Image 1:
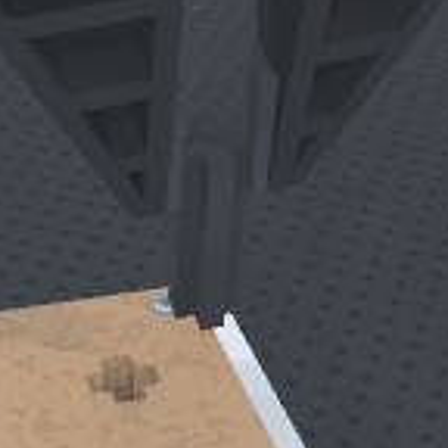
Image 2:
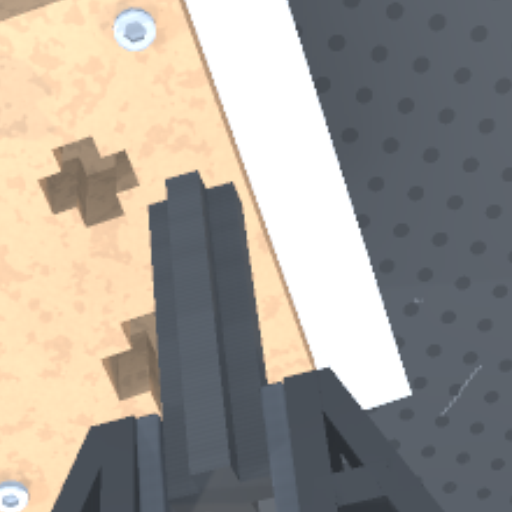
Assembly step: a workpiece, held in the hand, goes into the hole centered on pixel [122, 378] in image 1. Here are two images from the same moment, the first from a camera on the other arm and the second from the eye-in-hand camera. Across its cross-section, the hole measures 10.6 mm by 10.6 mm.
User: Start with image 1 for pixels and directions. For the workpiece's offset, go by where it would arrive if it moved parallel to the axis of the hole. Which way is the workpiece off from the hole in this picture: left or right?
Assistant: right
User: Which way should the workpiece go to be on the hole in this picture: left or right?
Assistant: left
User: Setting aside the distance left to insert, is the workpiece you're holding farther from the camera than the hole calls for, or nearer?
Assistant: Farther
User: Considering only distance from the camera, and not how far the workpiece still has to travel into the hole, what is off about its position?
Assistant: It is too far from the camera
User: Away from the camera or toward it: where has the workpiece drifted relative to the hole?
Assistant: Away from it
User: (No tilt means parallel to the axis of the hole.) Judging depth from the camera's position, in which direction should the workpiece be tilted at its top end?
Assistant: Away from the camera's position
